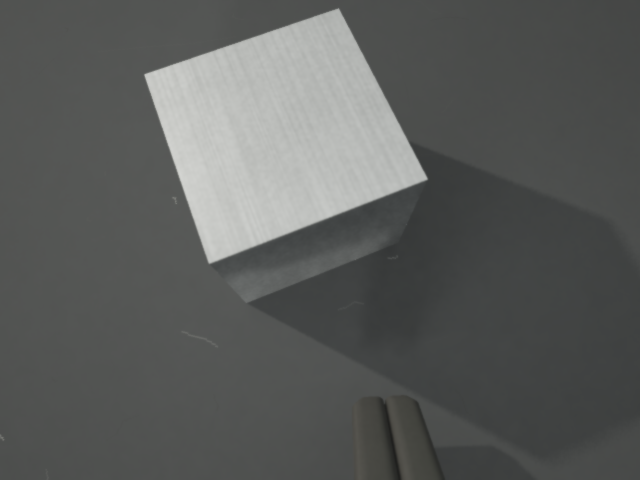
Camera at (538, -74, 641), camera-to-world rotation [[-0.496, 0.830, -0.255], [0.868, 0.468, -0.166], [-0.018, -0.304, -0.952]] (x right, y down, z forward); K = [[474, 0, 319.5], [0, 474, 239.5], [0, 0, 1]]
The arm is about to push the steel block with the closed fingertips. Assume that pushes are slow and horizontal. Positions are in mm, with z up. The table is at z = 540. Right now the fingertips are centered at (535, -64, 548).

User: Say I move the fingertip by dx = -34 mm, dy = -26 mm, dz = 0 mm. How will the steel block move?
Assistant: It slides, and turns counterclockwise by about 20° (seen from above).

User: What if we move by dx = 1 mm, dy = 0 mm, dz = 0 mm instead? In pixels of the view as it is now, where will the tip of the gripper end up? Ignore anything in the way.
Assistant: (381, 409)
